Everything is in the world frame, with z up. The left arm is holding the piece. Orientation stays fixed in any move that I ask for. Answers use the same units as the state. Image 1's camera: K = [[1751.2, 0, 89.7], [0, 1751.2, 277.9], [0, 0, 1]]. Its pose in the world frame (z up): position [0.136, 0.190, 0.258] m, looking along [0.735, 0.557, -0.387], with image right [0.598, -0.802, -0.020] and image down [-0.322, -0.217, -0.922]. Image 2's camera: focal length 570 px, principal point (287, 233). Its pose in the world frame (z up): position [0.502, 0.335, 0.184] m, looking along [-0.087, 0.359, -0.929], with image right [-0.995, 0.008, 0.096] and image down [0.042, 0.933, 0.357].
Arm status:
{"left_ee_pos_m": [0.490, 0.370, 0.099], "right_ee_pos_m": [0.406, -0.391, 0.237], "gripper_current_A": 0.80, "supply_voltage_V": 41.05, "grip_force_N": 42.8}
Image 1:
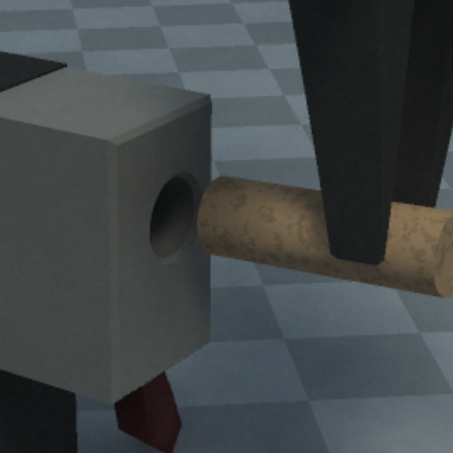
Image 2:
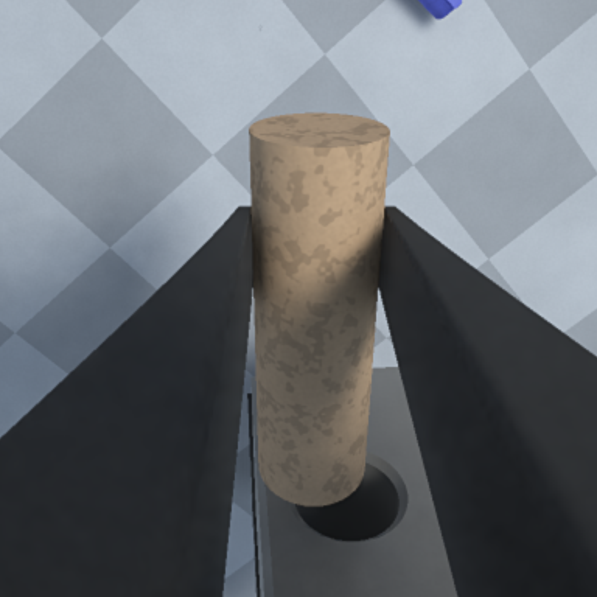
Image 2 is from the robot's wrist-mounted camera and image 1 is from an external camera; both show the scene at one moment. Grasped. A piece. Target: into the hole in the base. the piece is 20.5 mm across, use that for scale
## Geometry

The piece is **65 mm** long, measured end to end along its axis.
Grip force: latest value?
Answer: 42.8 N
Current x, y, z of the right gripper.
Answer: [0.406, -0.391, 0.237]
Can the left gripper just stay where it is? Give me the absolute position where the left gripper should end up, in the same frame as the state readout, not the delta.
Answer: [0.490, 0.370, 0.099]
